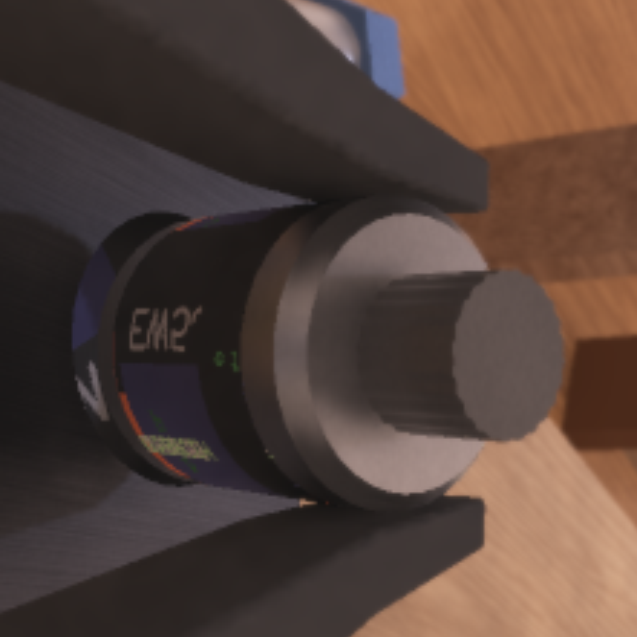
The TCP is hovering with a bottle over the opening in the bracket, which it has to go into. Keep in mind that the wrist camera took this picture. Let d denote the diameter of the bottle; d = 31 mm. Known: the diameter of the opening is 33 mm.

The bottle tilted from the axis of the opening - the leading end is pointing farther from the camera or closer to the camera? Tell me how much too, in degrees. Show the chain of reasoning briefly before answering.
Leading end at x=213, y=351
30 mm back along its center line: x=387, y=354
If it were straight, that would be at x=435, y=335
The difference has a component of 39.7 px closer to the camera
At about 4.94 px/mm, that's 39.7 / 4.94 = 8.0 mm
Its tail end leans asin(8.0 / 30) = 15° that way, so its leading end points farther from the camera
Answer: Farther, 15°
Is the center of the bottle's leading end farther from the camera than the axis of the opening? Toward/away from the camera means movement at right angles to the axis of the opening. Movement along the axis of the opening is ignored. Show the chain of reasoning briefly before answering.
Leading end at x=213, y=351, opening at x=181, y=349
Gap along the axis ≈ 5.4 mm
Pushed straight in, it lands at x=177, y=354
Its miss has a component of 4.4 px closer to the camera
Scale that way ≈ 5.87 px/mm
Offset = 4.4 / 5.87 = 0.7 mm
Answer: No
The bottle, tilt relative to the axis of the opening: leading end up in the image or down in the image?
Up
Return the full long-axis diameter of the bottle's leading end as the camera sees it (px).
229 px
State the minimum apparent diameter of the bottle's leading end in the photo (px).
198 px
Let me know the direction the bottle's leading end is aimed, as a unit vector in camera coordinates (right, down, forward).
[-0.76, -0.04, 0.65]
